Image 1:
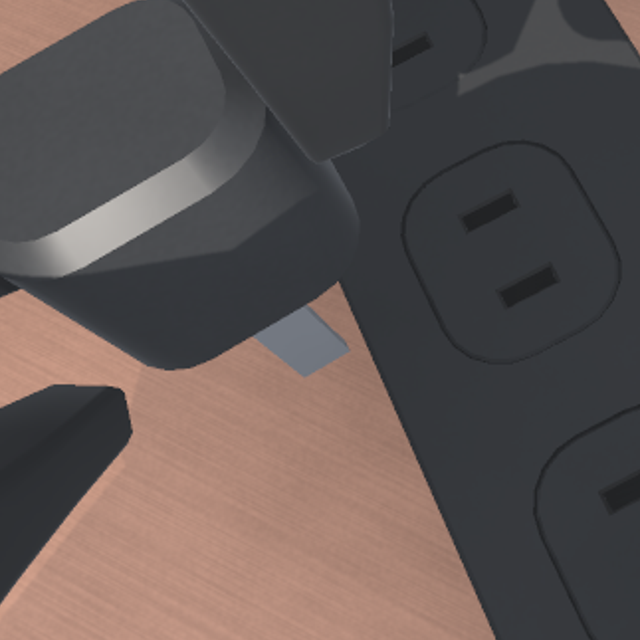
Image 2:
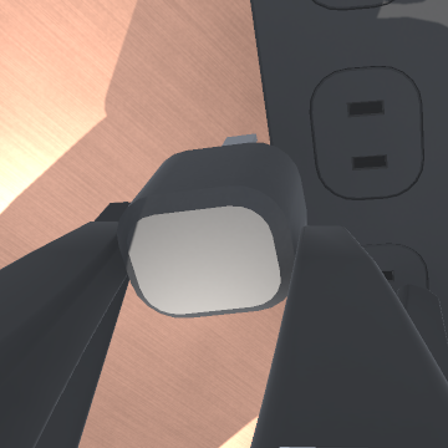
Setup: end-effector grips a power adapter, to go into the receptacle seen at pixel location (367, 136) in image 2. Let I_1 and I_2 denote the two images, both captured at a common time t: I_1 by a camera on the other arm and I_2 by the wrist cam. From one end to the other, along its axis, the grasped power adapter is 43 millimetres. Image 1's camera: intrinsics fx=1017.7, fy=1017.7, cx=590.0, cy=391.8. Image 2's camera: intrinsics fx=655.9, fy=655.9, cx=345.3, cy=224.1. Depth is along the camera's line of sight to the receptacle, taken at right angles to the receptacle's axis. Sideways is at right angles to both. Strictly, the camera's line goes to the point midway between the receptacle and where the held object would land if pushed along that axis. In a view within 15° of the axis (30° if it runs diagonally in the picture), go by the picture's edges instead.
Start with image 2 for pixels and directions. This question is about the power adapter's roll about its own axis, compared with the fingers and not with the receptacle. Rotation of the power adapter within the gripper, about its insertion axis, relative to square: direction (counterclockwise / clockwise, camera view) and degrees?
counterclockwise, 9°
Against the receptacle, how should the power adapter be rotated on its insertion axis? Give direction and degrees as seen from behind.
Clockwise 3°
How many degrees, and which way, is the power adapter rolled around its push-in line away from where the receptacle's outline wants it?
3° counterclockwise.
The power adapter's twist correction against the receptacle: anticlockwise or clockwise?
The twist correction is clockwise.
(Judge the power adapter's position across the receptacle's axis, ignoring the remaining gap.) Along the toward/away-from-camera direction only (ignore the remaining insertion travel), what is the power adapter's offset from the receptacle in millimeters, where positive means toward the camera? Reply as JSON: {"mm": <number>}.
{"mm": -9.3}
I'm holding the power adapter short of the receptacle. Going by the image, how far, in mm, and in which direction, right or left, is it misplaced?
24.3 mm, left
